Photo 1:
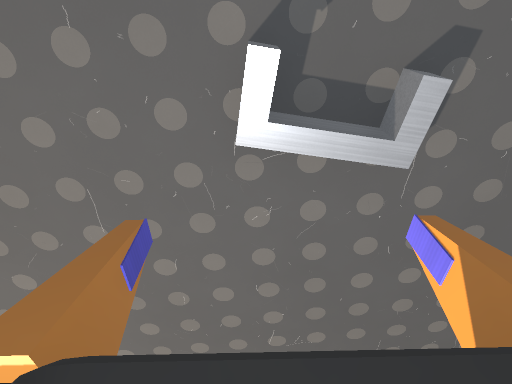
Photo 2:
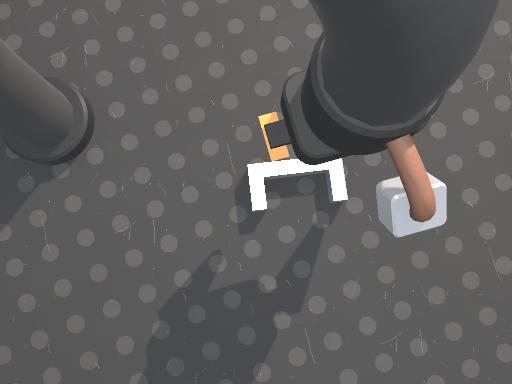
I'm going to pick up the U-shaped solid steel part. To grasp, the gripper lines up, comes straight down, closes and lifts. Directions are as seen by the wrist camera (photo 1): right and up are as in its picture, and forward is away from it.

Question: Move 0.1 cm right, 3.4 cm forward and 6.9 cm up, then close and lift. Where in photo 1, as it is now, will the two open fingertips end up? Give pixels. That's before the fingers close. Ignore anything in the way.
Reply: (178, 77) and (372, 75)

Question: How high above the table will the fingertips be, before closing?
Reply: 1.0 cm

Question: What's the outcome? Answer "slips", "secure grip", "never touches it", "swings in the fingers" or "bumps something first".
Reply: secure grip
